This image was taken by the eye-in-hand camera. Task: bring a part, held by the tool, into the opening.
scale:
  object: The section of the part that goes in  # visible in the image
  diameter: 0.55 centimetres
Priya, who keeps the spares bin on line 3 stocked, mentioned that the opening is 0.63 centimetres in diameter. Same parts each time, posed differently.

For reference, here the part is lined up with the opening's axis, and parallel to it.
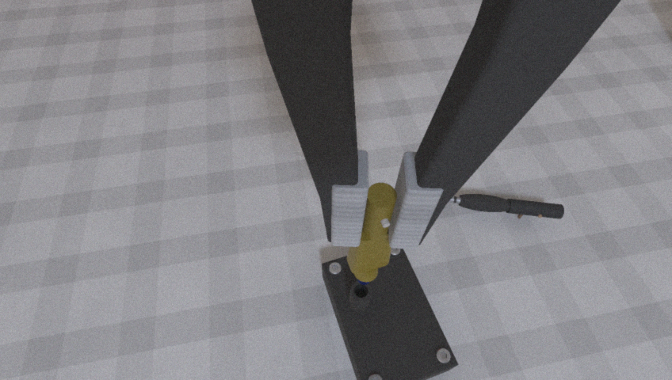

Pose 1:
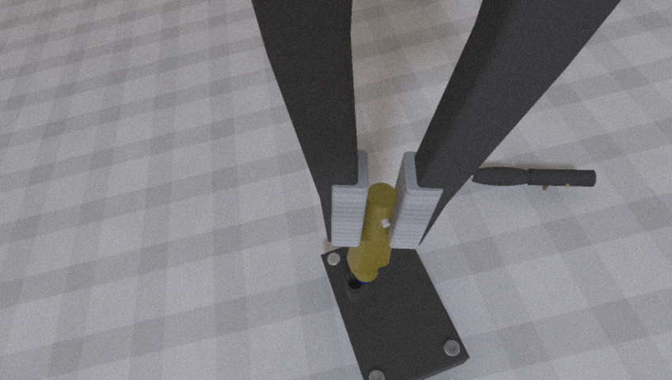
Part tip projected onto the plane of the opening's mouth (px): (364,279)

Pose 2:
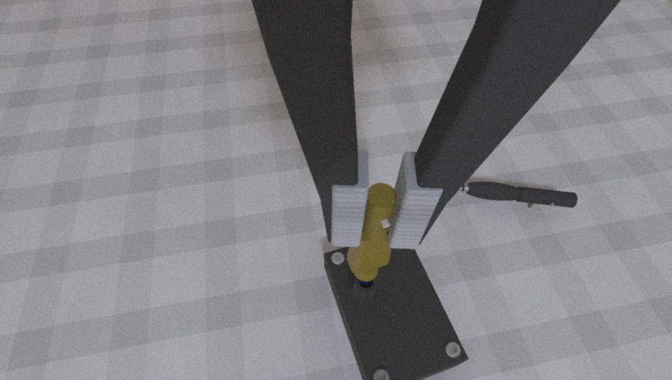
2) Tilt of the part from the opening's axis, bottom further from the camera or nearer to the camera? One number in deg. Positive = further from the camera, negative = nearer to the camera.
0
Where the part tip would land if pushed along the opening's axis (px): (363,280)

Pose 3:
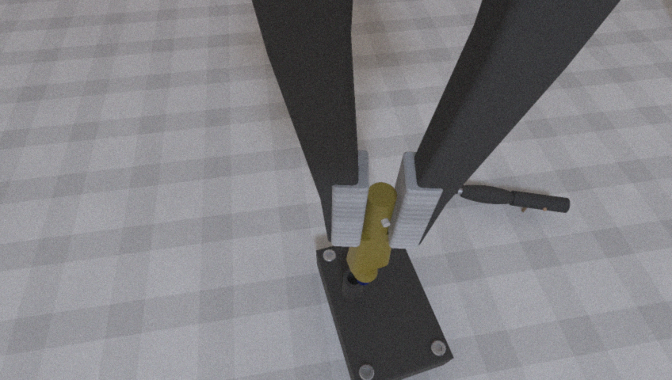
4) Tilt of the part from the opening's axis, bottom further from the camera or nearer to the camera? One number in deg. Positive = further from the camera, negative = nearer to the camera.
0
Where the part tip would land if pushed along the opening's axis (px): (362,284)

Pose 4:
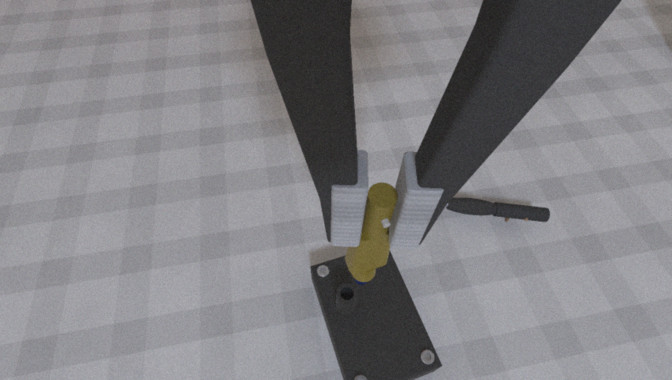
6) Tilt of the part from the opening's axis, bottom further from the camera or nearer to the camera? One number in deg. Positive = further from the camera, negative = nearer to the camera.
0
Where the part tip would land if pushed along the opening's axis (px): (357,294)

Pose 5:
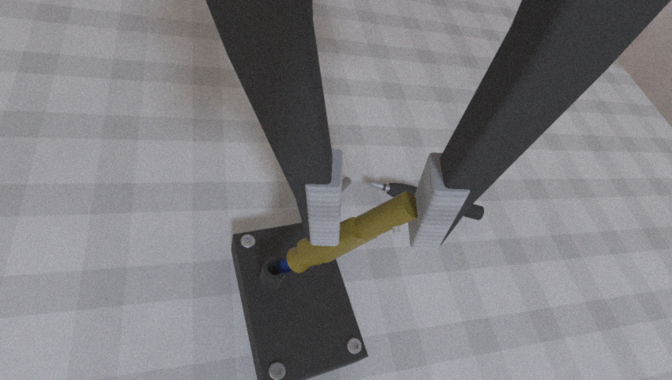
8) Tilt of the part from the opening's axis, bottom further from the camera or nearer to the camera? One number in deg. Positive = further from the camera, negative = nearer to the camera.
-8
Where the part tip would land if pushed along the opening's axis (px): (282,268)

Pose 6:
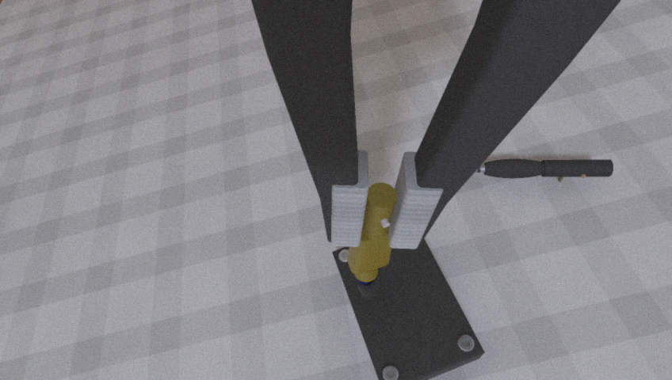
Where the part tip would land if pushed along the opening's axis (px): (363,279)

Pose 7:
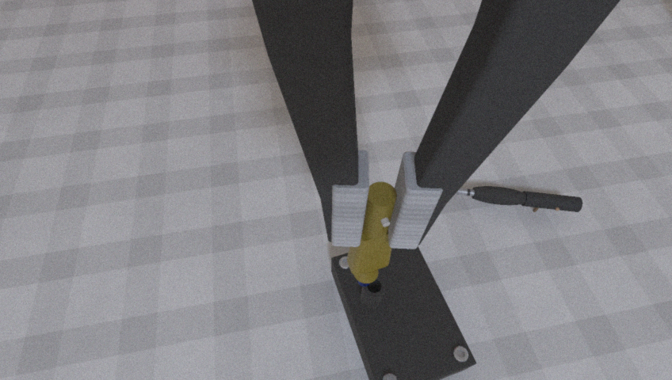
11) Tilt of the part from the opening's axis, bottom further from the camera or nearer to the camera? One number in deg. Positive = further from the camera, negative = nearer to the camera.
-1
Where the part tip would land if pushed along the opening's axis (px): (362,285)
